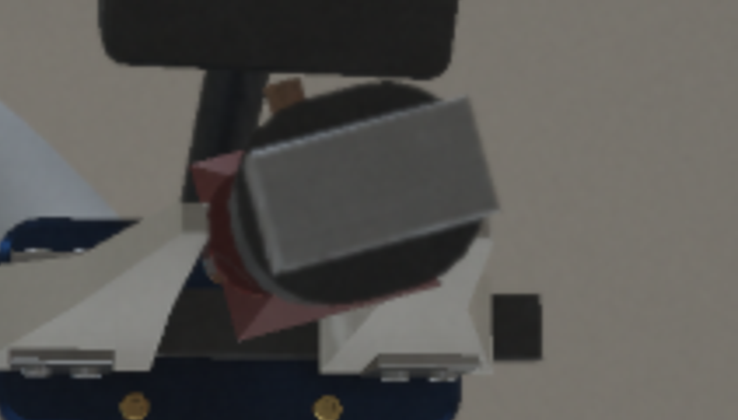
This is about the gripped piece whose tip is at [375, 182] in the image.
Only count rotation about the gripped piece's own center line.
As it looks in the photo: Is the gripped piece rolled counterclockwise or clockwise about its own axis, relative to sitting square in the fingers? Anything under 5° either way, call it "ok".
counterclockwise
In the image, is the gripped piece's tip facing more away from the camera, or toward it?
toward
